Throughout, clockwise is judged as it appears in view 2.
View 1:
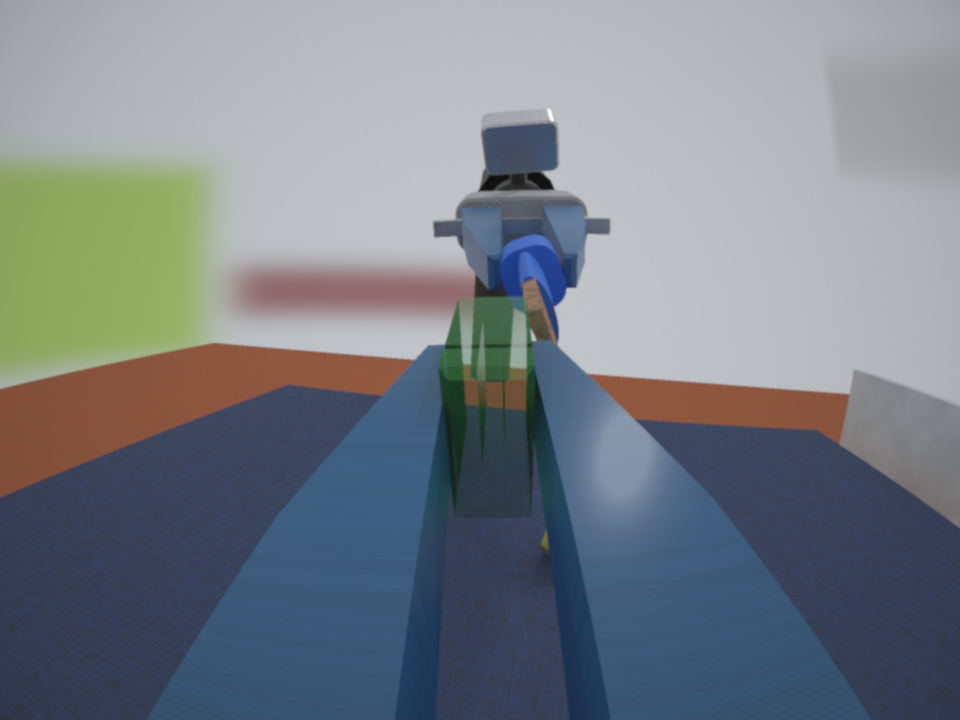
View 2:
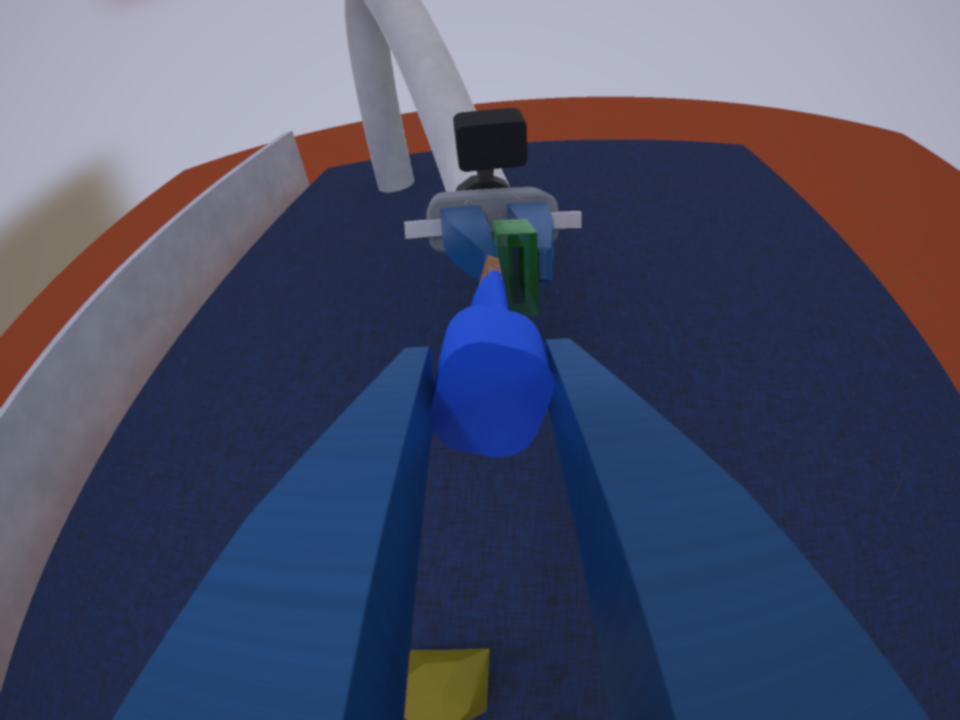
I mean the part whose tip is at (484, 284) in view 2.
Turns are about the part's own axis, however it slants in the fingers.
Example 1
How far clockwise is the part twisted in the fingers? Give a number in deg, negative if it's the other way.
19
